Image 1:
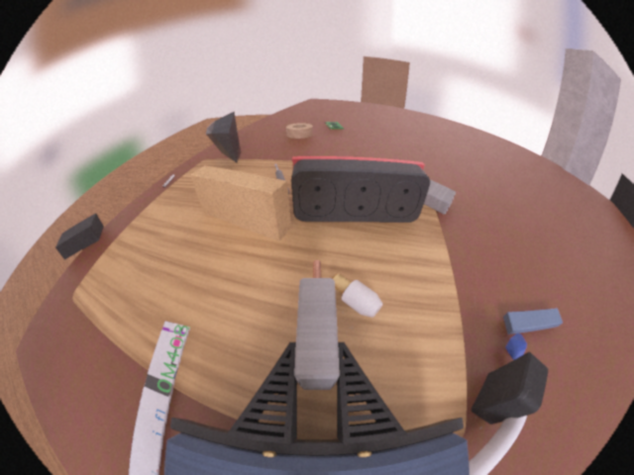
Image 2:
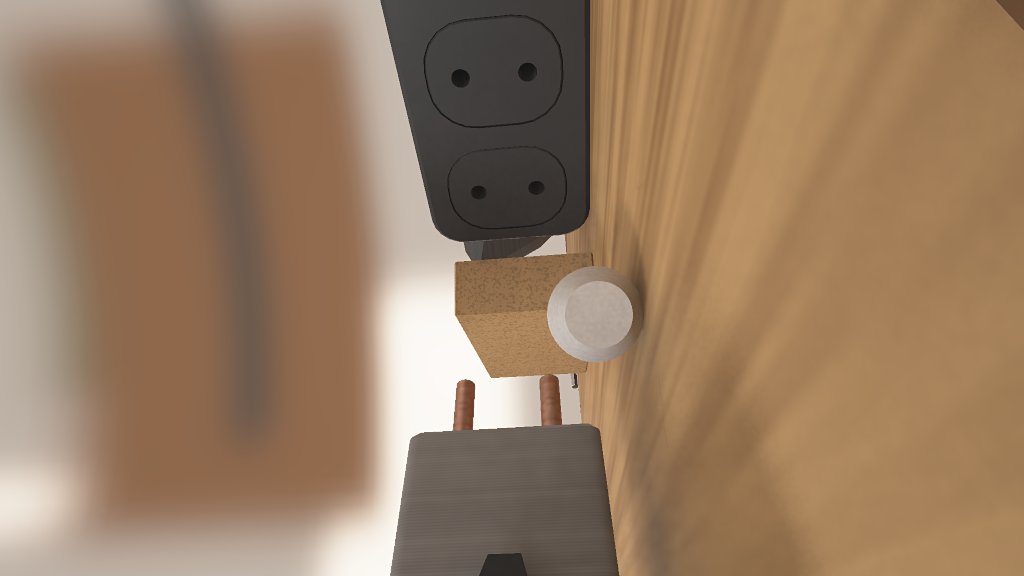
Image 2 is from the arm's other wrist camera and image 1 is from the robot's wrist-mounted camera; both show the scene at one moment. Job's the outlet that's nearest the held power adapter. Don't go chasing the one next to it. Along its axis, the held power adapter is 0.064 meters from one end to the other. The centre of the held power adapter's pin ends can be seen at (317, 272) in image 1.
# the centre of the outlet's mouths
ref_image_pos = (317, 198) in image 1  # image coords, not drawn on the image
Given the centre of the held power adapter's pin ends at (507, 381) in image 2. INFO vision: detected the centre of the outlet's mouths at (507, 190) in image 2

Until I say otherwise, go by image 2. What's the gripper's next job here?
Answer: It's lined up and straight, so slide it straight in.
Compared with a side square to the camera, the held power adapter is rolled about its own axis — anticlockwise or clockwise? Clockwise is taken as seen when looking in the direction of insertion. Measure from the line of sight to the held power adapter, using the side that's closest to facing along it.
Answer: anticlockwise
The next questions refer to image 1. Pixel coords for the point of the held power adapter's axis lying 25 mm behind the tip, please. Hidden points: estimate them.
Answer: (317, 310)
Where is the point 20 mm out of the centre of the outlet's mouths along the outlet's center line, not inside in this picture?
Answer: (317, 212)
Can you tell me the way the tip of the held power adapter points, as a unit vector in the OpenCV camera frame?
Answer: [0.00, -0.69, 0.73]
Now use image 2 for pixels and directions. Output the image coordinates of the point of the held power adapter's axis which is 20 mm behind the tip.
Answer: (506, 460)
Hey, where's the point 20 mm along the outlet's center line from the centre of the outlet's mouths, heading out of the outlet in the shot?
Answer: (507, 227)
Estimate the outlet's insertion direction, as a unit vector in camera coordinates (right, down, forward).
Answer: [0.00, -0.69, 0.73]
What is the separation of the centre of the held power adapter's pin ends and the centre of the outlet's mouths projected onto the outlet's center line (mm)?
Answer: 77.7
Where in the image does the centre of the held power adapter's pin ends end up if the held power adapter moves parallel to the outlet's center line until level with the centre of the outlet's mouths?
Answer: (508, 190)
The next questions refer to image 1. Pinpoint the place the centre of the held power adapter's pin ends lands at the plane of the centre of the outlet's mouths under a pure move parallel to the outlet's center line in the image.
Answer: (317, 198)
